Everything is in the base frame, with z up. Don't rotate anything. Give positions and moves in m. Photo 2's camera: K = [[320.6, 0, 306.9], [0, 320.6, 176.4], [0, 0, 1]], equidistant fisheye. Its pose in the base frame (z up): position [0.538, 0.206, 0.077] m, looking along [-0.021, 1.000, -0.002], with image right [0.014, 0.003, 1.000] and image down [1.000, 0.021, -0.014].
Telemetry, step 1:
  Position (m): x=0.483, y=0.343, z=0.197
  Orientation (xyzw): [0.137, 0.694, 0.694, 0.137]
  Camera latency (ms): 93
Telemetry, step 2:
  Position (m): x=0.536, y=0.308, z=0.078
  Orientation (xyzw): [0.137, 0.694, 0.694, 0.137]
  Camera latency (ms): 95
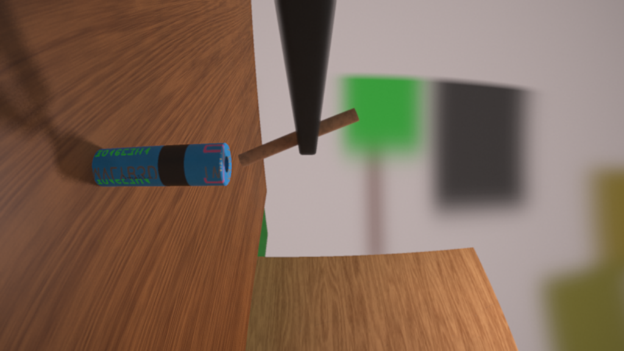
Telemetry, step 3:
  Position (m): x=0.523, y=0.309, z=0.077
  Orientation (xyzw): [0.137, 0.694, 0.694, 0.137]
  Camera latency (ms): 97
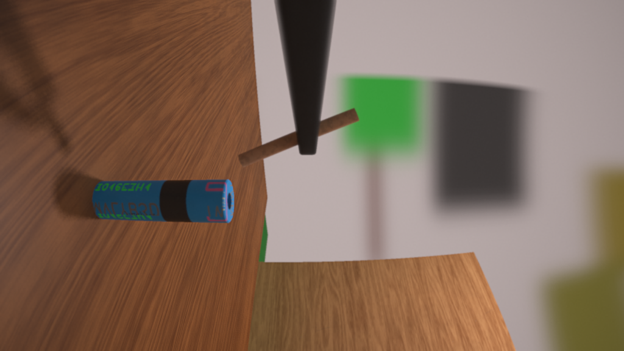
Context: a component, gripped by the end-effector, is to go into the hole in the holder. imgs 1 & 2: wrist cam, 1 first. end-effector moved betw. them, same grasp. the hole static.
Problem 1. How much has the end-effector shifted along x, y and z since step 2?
x=-0.013, y=0.001, z=-0.001
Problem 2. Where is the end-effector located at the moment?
x=0.523, y=0.309, z=0.077
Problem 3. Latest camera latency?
97 ms
